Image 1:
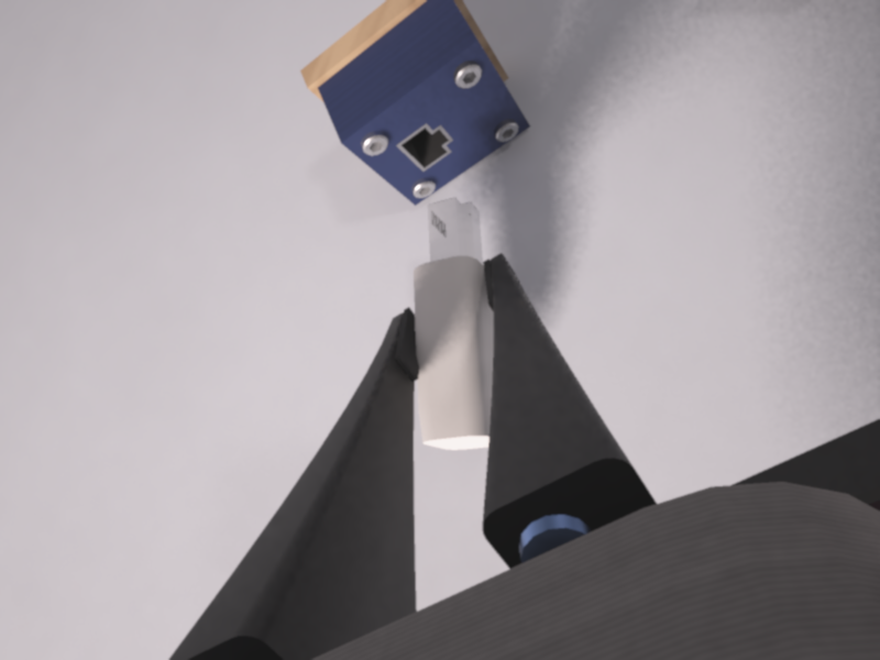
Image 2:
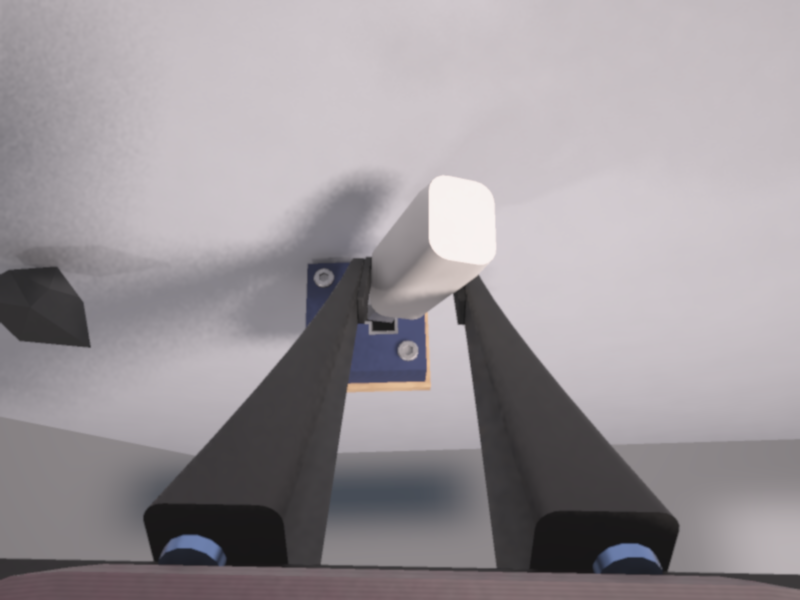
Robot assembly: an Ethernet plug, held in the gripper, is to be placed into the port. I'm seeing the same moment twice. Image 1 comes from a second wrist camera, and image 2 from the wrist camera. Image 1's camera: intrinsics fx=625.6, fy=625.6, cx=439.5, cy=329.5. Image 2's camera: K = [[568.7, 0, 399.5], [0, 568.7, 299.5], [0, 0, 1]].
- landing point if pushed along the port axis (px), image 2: (383, 324)
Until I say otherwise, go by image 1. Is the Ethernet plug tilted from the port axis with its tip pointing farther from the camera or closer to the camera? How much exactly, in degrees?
closer, 2 degrees
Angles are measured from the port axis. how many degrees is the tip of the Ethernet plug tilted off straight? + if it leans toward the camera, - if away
+2°
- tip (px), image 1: (451, 211)
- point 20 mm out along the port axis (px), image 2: (379, 289)
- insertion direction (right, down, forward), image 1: [-0.37, -0.84, 0.40]
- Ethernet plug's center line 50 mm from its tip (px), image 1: (465, 437)
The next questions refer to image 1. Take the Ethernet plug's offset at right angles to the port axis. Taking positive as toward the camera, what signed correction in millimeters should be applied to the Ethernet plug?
-3.9 mm
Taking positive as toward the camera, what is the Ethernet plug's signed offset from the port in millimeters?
+3.9 mm
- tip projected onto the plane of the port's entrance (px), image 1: (416, 140)
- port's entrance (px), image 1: (424, 148)
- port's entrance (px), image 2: (383, 312)
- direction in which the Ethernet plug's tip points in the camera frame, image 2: [-0.33, 0.29, 0.90]
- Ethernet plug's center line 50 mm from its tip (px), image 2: (460, 222)
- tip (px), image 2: (379, 300)
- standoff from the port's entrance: 22.1 mm
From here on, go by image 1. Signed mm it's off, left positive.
0.9 mm
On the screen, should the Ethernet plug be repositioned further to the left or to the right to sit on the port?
It should be repositioned further to the right.
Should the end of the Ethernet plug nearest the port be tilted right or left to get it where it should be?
left
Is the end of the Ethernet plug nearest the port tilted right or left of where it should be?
right
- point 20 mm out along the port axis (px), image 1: (456, 211)
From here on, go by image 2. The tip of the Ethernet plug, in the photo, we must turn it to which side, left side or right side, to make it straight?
right
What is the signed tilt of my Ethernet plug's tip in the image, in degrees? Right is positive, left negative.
-20°
